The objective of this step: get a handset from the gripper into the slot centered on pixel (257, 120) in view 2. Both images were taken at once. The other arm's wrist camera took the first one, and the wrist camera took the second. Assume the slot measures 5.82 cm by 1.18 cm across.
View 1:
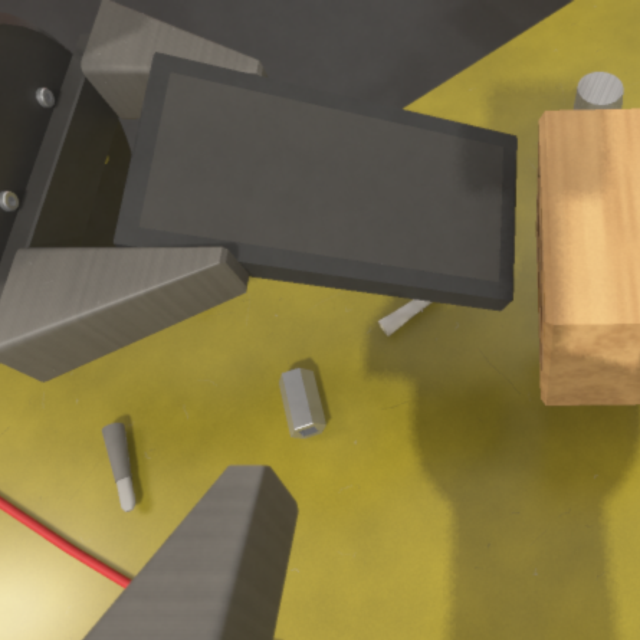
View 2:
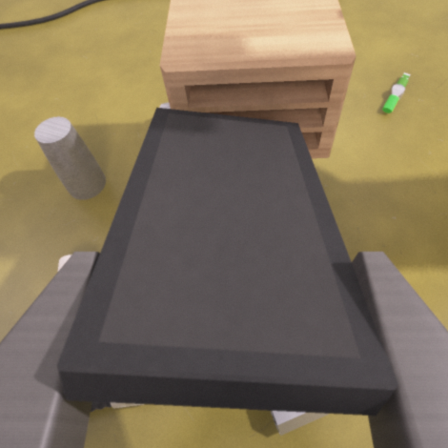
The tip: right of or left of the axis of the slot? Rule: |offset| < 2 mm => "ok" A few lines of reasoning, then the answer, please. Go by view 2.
Tip at (226, 126), slot at (257, 120)
Gap along the axis ≈ 9.1 mm
Pushed straight in, it lands at (226, 110)
Its miss has a component of 30.7 px left
Scale that way ≈ 2.33 px/mm
Offset = 30.7 / 2.33 = 13.2 mm
So: Left
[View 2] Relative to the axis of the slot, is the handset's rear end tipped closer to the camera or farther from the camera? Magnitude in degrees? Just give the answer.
20° closer
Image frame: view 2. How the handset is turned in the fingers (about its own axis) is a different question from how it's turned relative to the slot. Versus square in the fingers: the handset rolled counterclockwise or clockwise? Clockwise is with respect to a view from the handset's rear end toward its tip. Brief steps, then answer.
Across its tip, its midline runs from (158, 119) to (293, 133)
Square in the fingers, that would run from (158, 126) to (294, 126)
So it's rolled about 7° clockwise
So: Clockwise
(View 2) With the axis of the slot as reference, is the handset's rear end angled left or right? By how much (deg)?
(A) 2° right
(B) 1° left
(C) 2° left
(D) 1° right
A
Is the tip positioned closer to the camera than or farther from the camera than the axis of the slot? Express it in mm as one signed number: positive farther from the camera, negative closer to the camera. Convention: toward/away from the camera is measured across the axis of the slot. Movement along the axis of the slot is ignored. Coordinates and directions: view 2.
-6.2
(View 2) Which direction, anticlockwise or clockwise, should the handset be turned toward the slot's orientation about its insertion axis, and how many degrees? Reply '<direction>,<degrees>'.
anticlockwise,10
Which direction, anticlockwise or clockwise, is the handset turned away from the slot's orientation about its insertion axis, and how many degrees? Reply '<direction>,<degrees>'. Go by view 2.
clockwise,10
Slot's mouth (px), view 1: (539, 267)
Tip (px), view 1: (510, 222)
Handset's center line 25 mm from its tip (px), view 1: (434, 208)
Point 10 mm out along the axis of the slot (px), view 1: (508, 268)
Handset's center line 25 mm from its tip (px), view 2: (227, 157)
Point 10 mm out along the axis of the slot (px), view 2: (258, 137)
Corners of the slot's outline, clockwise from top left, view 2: (189, 113), (327, 107), (323, 127), (193, 131)
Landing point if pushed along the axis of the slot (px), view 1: (539, 222)
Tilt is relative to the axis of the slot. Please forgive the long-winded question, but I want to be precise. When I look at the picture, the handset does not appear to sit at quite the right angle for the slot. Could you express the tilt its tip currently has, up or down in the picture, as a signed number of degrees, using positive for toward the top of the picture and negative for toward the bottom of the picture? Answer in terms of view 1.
-10°
